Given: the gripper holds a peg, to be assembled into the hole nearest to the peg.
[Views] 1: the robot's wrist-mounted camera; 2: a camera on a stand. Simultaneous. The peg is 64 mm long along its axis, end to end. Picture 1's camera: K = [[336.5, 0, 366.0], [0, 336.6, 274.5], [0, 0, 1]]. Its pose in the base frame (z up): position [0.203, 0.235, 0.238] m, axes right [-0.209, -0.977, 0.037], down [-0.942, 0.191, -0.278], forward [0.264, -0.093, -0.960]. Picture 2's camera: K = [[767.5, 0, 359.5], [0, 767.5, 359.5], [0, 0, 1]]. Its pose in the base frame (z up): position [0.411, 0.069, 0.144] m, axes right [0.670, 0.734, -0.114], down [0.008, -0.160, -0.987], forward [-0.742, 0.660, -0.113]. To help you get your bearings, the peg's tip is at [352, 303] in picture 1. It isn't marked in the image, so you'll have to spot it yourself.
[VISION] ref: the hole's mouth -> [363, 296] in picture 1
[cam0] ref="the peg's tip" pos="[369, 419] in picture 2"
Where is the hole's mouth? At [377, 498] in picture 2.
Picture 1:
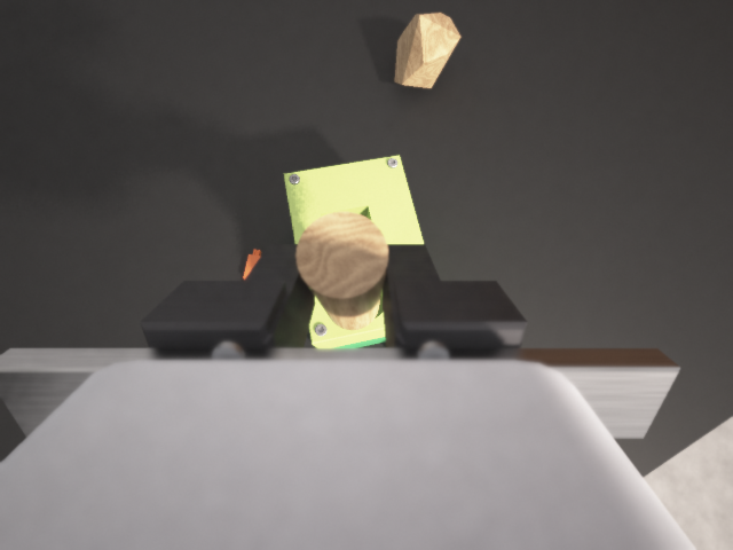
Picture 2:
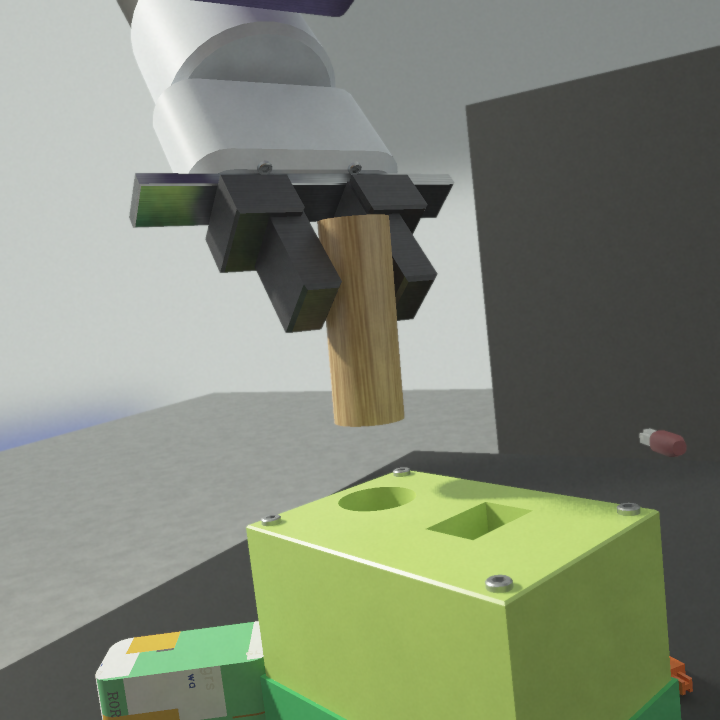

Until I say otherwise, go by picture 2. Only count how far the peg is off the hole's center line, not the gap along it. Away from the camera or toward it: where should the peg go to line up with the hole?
Toward it
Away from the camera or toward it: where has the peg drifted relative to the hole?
Away from it
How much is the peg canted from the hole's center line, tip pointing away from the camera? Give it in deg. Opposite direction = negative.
-1
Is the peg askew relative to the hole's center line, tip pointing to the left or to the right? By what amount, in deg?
left, 2°
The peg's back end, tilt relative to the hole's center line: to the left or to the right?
right
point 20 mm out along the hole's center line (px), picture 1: [364, 287]
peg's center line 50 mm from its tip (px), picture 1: [345, 269]
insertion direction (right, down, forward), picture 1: [-0.04, 0.28, 0.96]
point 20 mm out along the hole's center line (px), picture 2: [369, 435]
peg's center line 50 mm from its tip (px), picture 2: [356, 262]
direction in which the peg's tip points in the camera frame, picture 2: [0.08, 0.99, 0.09]
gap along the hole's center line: 23.1 mm
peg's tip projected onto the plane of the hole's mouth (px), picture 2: [377, 489]
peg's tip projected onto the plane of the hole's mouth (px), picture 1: [352, 313]
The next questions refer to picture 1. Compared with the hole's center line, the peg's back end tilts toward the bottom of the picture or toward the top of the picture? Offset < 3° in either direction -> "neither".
neither
